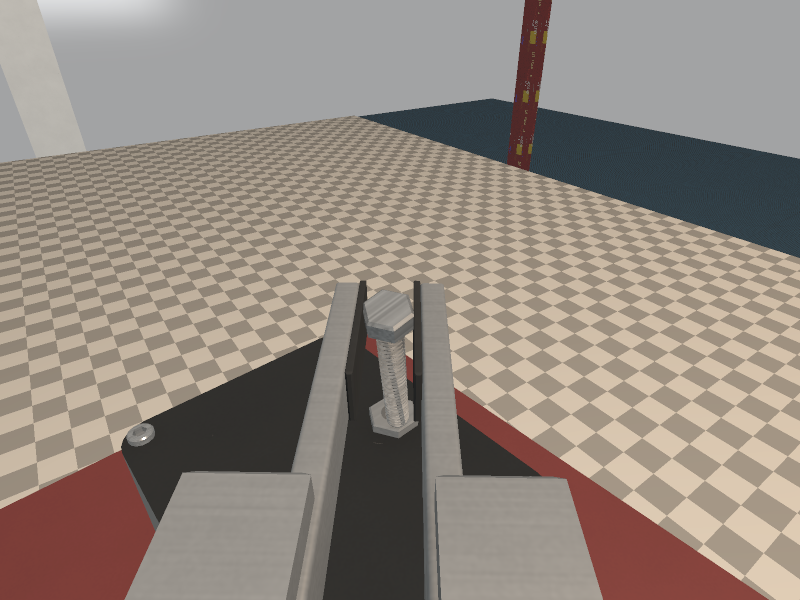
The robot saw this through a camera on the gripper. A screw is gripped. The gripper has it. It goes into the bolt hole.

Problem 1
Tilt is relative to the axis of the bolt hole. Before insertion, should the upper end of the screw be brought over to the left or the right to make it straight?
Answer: right

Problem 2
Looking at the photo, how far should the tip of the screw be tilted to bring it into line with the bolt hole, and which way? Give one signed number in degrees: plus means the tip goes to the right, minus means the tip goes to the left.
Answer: -2.4°

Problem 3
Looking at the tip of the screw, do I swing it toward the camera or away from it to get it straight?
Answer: Toward

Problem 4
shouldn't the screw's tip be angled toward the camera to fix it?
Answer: yes

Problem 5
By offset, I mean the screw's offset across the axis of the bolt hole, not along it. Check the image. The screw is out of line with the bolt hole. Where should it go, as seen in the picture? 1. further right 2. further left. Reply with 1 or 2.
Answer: 2

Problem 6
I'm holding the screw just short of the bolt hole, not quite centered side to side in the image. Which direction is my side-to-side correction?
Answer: Leftward.

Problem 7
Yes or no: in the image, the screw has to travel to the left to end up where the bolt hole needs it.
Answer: Yes

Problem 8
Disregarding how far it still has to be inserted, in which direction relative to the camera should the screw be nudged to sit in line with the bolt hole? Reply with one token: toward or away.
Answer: away

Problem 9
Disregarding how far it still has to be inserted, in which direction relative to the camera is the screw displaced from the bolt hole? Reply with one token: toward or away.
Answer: toward
